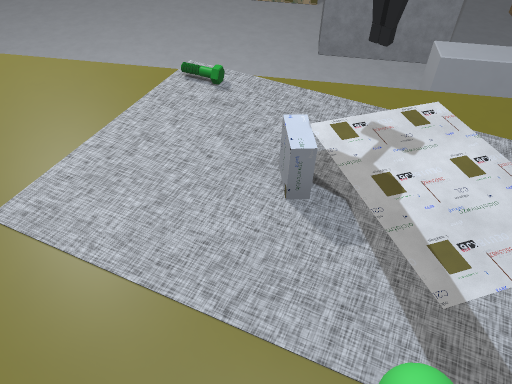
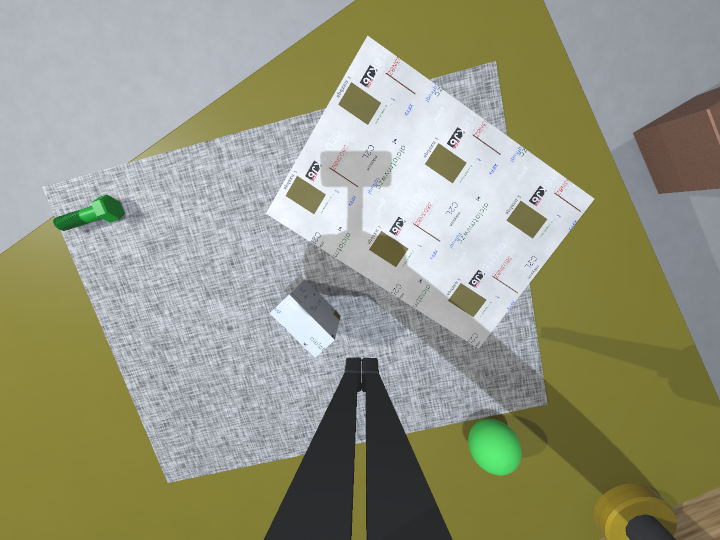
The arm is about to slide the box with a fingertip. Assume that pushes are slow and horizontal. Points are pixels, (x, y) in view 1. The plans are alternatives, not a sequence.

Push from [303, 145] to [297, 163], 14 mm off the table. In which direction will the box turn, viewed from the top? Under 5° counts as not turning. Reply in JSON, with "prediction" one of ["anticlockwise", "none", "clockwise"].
{"prediction": "none"}

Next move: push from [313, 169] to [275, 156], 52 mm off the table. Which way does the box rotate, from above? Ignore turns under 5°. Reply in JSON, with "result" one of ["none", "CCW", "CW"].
{"result": "CW"}

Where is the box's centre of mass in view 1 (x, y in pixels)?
[296, 157]

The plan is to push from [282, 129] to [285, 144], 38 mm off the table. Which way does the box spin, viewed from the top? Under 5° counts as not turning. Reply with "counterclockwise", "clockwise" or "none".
counterclockwise
